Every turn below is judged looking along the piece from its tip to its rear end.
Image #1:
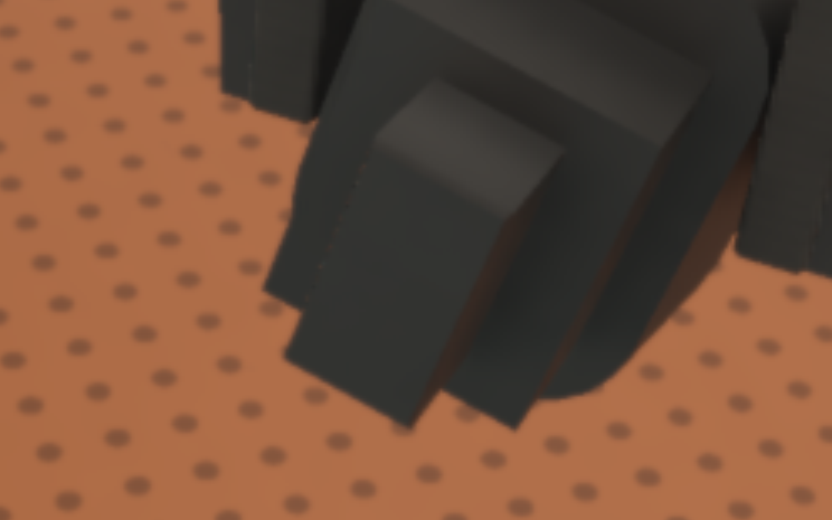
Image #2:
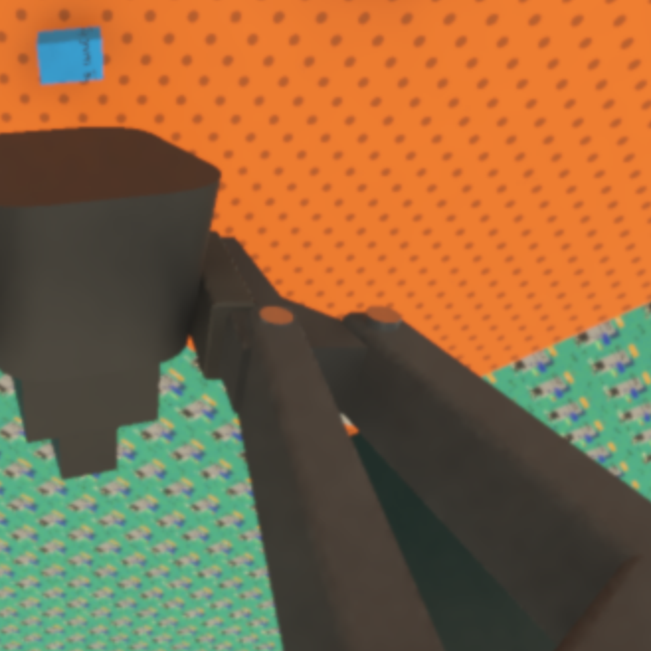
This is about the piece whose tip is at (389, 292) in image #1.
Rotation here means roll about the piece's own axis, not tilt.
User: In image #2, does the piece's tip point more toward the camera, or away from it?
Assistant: away
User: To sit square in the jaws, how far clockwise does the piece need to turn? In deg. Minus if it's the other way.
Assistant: -13
